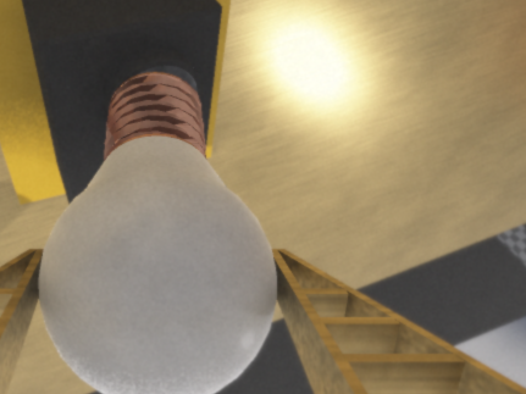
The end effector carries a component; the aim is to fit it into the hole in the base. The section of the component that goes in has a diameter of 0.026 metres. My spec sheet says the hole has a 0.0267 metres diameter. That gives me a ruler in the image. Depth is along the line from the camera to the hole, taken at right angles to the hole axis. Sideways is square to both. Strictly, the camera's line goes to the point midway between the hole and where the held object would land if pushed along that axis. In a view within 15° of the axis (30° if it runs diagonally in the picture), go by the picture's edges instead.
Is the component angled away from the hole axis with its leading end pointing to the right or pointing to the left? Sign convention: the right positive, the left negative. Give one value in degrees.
16.8

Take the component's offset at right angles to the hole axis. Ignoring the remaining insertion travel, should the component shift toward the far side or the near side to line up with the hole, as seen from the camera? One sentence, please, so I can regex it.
It should shift toward the far side.

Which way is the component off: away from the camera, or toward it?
toward

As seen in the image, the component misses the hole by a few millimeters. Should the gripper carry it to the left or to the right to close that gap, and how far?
To the right, 1 mm

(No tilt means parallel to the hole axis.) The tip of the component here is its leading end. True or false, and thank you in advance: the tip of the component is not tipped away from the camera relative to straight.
False

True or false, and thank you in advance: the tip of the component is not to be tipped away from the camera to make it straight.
True
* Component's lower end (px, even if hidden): (154, 109)
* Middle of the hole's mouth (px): (156, 104)
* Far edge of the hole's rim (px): (171, 130)
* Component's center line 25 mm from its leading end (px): (155, 173)
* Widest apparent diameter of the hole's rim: 88 px
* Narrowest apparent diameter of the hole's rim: 65 px
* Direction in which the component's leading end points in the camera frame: [0.00, -0.75, 0.66]
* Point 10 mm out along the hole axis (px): (167, 124)
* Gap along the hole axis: 10 mm
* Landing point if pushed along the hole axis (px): (143, 88)
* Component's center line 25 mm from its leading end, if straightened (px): (188, 170)
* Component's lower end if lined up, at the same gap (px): (168, 124)
